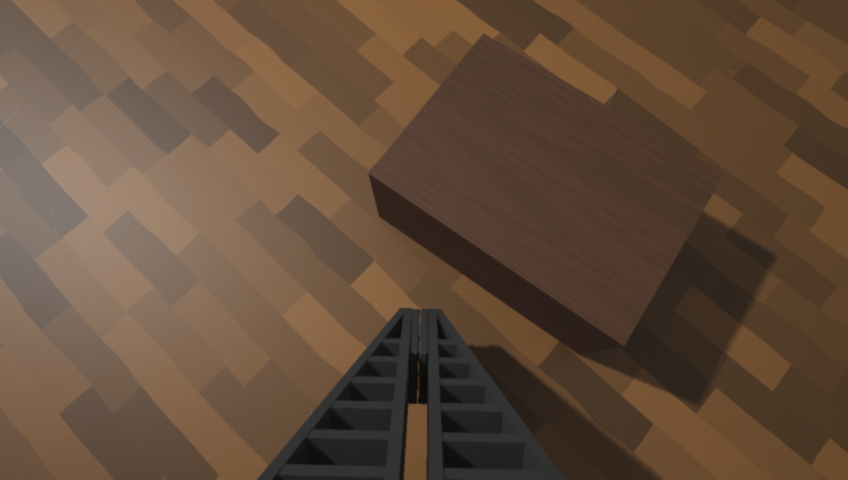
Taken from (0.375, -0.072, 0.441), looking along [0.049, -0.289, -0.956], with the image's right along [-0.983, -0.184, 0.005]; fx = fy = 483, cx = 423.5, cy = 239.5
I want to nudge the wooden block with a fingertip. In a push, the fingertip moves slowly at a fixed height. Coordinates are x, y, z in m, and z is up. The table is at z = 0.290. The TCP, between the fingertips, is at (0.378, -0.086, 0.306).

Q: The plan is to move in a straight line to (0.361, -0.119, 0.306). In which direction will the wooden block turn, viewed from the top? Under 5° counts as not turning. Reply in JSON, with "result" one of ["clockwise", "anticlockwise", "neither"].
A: {"result": "neither"}

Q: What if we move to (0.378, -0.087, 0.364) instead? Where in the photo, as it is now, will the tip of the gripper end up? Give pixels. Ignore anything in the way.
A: (419, 286)

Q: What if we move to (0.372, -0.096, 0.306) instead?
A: (448, 303)
